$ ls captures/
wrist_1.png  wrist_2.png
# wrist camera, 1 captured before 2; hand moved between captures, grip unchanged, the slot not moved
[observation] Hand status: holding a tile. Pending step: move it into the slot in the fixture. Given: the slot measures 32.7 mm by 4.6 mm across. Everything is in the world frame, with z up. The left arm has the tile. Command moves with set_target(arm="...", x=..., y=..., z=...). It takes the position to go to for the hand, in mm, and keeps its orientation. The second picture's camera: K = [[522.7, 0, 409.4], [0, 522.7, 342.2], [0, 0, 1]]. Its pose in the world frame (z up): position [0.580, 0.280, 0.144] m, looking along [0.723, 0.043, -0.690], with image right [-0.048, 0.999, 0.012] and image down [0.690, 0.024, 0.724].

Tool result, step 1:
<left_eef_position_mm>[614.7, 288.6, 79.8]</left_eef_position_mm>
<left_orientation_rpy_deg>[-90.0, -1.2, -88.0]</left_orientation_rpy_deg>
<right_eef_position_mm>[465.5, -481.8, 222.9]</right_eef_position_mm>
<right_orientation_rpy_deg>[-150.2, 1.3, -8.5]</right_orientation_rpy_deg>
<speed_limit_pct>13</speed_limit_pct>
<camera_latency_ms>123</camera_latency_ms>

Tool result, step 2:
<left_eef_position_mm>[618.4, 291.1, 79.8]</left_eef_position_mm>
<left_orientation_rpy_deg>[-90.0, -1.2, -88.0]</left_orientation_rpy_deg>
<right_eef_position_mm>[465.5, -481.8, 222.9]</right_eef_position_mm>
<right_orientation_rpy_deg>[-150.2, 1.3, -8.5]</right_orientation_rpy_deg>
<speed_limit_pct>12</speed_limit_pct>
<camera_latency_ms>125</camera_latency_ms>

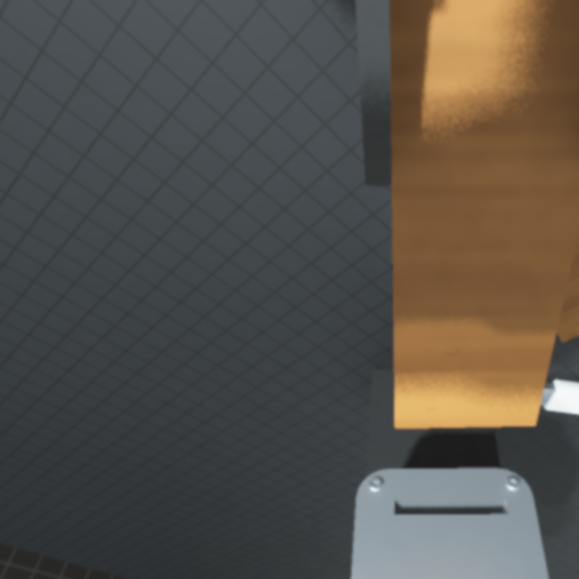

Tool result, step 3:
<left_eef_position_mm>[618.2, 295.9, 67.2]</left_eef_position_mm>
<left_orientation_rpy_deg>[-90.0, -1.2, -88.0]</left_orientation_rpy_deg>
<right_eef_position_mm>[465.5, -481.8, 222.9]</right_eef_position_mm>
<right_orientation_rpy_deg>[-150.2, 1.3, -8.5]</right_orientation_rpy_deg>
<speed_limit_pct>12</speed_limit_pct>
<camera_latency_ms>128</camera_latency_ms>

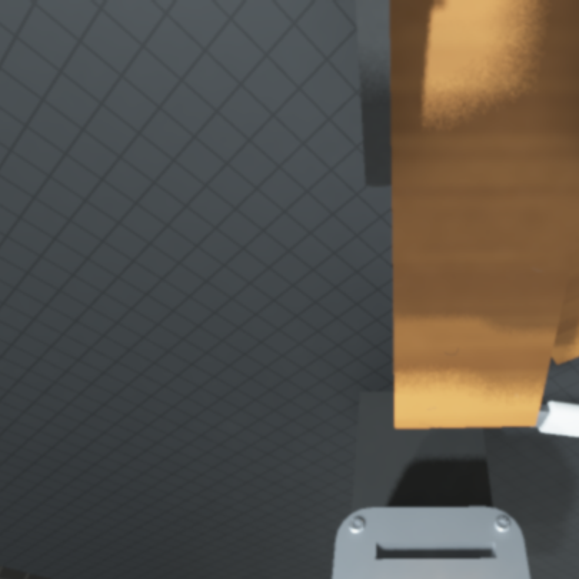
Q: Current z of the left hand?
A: 67.2 mm
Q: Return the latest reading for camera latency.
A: 128 ms
